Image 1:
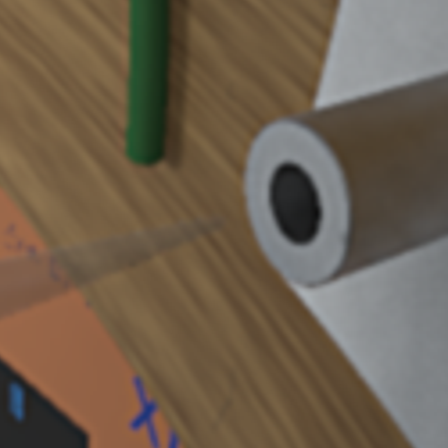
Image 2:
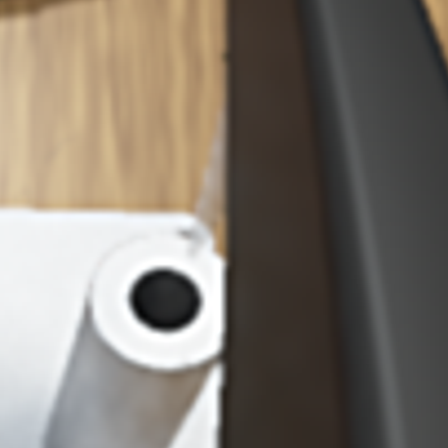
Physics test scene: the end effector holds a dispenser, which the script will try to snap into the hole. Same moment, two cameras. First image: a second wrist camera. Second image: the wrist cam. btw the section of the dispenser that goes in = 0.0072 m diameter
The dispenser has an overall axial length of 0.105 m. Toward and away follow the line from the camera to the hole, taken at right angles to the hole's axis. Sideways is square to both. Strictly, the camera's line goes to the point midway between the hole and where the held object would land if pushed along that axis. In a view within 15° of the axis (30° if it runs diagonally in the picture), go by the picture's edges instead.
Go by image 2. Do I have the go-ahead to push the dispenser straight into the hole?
Yes. It's lined up and straight, so push it straight in.
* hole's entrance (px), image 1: (294, 204)
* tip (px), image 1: (222, 220)
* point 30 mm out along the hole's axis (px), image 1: (117, 259)
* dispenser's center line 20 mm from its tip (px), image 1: (95, 260)
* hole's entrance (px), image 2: (165, 299)
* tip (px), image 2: (192, 254)
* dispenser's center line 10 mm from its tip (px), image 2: (207, 217)
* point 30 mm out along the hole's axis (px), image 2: (209, 190)
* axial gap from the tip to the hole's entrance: 13.6 mm
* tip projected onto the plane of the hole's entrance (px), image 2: (173, 299)
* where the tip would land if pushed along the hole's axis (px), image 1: (297, 197)
